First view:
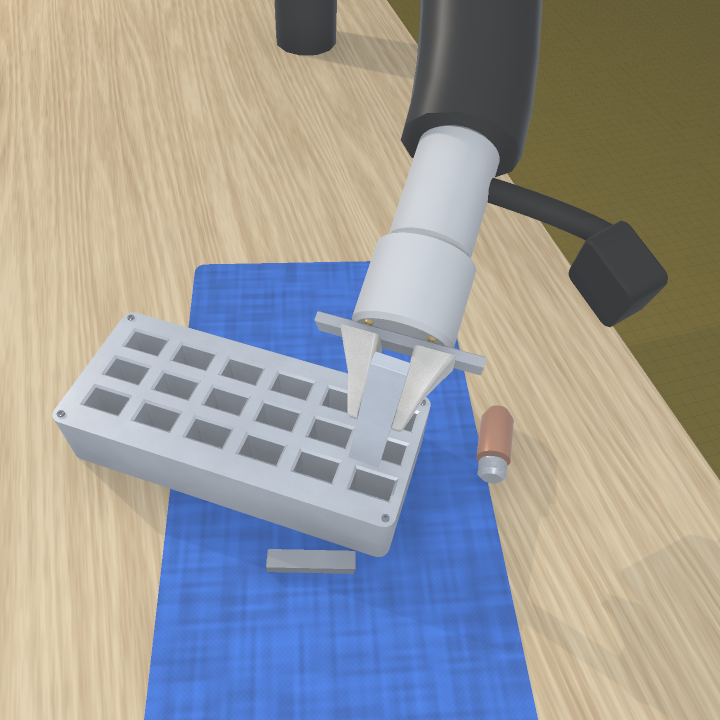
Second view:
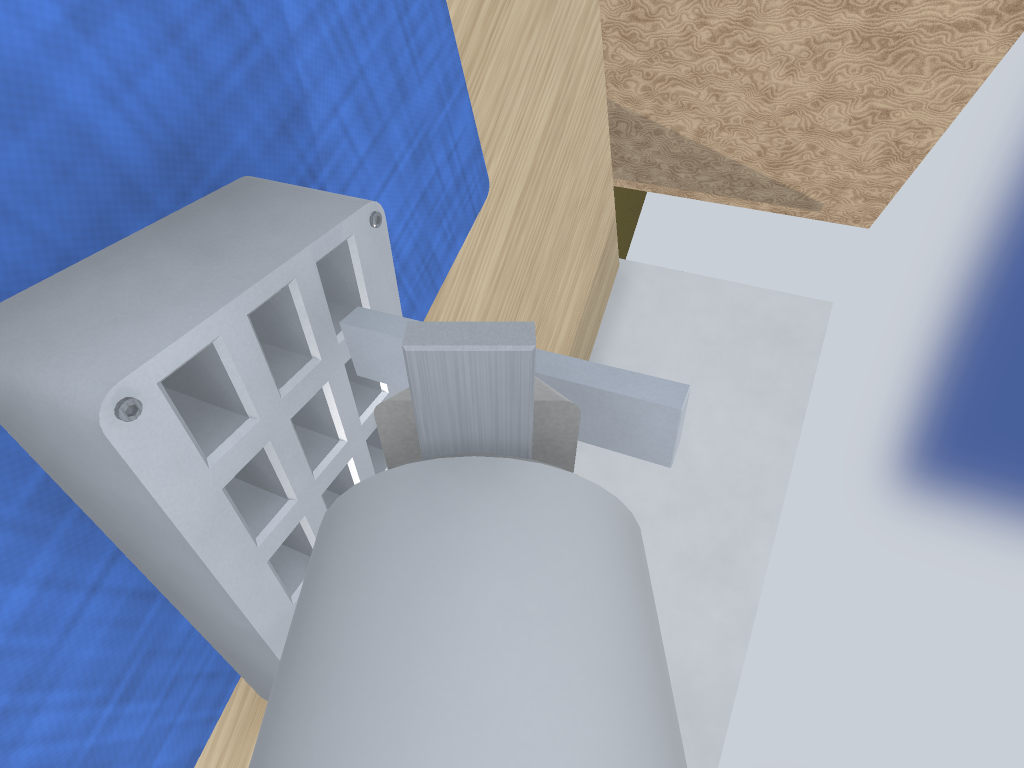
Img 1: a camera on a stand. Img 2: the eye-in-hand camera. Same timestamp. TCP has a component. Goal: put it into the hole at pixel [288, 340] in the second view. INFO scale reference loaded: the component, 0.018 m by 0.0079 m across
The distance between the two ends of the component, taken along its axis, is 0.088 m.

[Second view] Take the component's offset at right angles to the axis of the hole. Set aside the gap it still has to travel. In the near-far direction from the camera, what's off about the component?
It's too far from the camera.
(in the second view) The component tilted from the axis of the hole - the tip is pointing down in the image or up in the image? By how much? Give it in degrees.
down, 1 deg
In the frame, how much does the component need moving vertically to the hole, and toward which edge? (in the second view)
4.8 mm, toward the bottom edge
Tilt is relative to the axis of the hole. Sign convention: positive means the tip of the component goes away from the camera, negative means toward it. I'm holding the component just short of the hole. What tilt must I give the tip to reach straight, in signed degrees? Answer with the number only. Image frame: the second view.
-5
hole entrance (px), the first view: [384, 448]
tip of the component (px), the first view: [365, 457]
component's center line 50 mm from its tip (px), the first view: [378, 408]
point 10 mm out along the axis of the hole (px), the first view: [386, 439]
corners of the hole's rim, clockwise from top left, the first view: [369, 433], [406, 444], [400, 463], [362, 452]
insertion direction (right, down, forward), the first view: [-0.04, 0.61, 0.79]
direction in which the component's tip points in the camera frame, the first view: [-0.13, 0.62, 0.77]
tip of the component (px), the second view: [356, 341]
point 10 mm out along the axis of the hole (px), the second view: [321, 350]
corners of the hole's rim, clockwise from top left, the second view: [253, 316], [293, 286], [317, 359], [283, 391]
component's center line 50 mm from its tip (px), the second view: [521, 385]
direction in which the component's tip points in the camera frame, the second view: [-0.90, -0.24, 0.37]
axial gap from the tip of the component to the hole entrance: 8.7 mm
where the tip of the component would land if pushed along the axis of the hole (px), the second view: [330, 333]
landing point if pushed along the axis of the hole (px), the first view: [364, 464]
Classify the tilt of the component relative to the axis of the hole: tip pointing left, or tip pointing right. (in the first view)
left
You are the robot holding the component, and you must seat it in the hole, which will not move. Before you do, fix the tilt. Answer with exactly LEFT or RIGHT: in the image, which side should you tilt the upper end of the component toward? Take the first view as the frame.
LEFT
